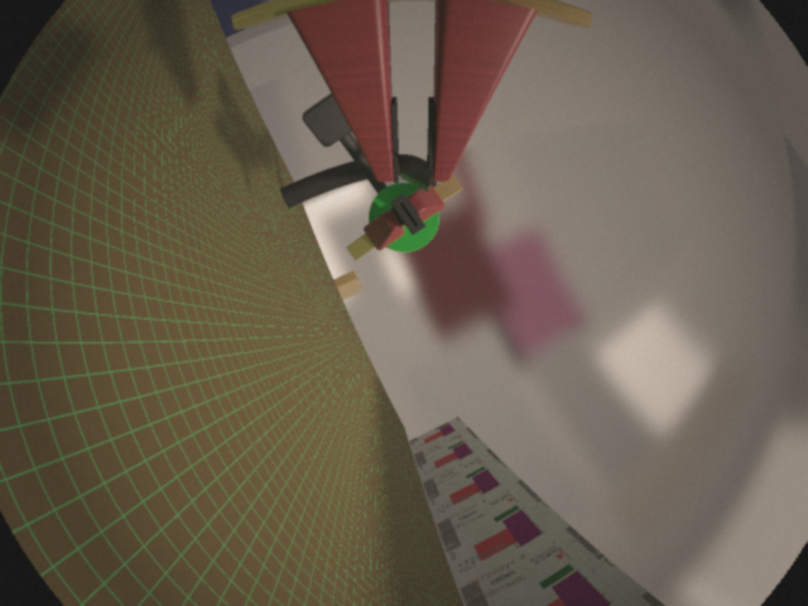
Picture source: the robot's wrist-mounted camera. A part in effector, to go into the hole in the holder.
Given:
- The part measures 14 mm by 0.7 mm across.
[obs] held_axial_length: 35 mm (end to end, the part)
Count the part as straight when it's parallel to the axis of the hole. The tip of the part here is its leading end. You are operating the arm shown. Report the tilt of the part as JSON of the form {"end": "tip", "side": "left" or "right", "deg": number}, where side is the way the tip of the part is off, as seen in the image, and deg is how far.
{"end": "tip", "side": "right", "deg": 2}

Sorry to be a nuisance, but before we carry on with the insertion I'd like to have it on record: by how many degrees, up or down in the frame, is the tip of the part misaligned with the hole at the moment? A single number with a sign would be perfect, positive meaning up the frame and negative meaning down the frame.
-3°

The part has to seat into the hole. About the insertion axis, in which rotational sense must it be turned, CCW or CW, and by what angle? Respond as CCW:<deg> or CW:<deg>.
CW:28

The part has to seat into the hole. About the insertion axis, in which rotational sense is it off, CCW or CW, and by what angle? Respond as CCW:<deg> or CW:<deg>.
CCW:28

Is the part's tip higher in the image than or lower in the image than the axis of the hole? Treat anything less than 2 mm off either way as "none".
higher

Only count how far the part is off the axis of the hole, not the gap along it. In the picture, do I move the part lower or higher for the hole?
Move it lower in the picture.

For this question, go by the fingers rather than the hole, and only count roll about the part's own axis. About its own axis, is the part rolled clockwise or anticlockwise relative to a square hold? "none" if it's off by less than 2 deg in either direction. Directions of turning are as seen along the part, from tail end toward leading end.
clockwise

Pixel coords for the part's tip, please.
[414, 184]

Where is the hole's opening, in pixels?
[408, 214]

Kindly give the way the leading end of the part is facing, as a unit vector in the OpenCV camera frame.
[0.00, -0.19, 0.98]

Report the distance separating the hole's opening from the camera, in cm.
15.4 cm

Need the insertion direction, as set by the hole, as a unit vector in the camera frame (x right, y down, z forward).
[-0.03, -0.25, 0.97]

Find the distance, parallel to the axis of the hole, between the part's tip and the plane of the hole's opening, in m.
Can't tell exactly when looking along the axis: probably 0.011 to 0.028 m. A side view would help.

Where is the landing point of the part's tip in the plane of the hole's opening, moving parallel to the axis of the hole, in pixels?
[413, 190]

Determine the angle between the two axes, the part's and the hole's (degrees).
4 deg
